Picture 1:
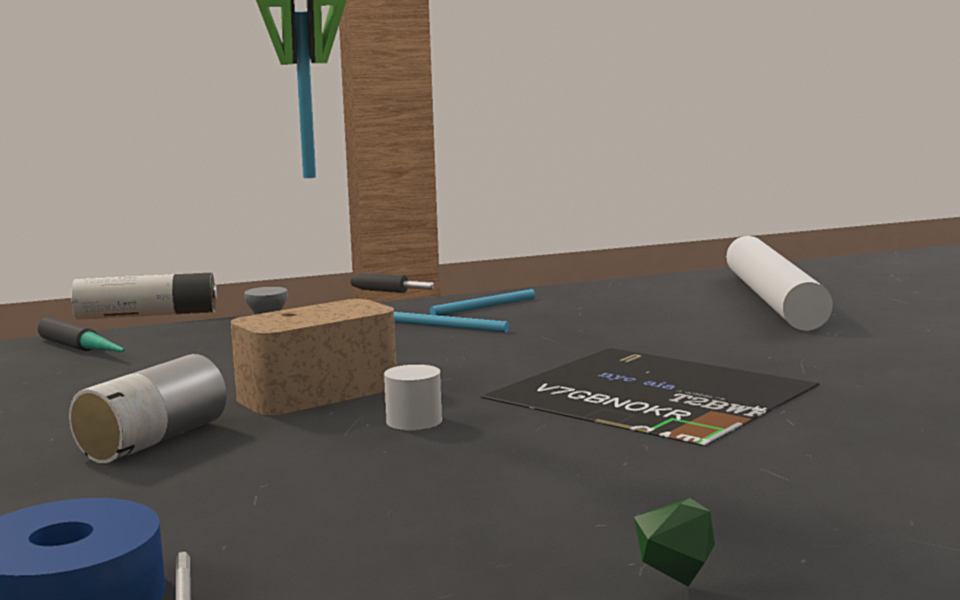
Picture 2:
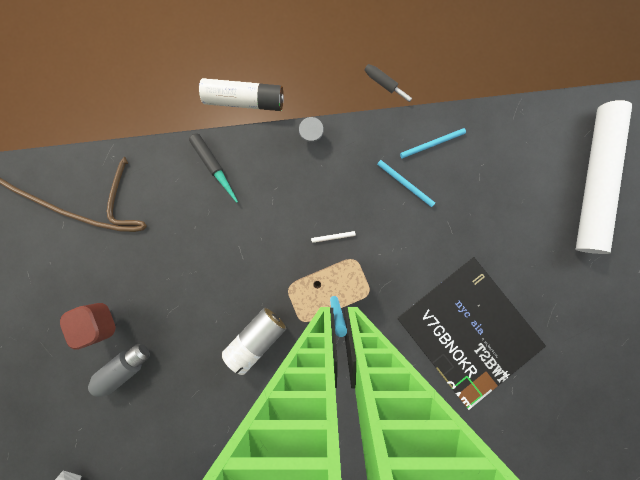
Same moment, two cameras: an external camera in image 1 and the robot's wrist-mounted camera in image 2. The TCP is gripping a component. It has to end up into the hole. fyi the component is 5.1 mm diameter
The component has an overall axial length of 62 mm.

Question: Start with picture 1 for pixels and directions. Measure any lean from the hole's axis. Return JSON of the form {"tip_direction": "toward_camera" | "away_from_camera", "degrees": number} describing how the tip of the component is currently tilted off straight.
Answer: {"tip_direction": "away_from_camera", "degrees": 5}

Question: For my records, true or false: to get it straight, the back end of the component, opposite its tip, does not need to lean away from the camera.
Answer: False

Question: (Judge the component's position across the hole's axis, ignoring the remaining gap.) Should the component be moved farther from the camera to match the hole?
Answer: Yes
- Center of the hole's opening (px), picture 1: (289, 314)
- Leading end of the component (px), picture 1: (309, 177)
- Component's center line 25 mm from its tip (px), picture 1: (305, 111)
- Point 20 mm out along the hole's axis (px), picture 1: (286, 264)
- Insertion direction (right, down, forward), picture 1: [0.03, 0.98, 0.21]
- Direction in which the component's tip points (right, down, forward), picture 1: [0.01, 0.96, 0.30]
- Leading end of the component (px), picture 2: (334, 299)
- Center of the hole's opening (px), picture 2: (317, 284)
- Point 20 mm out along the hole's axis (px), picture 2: (317, 286)
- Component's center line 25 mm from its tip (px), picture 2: (336, 309)
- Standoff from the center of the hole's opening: 54.2 mm
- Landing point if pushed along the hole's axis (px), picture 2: (331, 291)
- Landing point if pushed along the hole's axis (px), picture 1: (317, 315)

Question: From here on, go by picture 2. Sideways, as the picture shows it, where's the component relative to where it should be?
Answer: Too far right

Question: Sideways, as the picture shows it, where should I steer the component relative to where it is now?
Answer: Further left
